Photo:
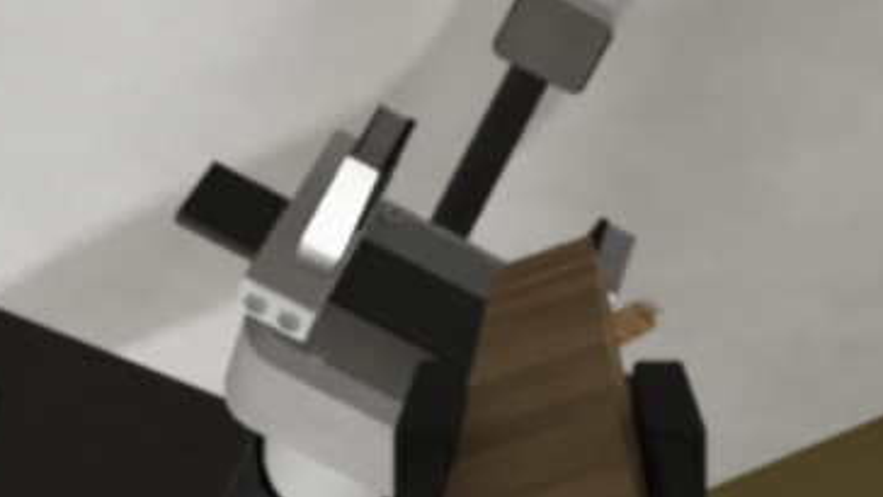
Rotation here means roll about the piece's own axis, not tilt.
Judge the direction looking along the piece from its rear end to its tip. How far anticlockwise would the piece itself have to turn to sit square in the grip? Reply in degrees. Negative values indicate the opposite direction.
-19
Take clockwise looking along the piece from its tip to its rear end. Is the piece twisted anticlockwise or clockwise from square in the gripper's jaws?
clockwise
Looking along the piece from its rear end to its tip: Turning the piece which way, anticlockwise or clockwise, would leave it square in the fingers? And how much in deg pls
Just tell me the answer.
clockwise, 19°
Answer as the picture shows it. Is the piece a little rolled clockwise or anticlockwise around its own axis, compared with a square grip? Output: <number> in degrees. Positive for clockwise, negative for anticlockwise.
-19
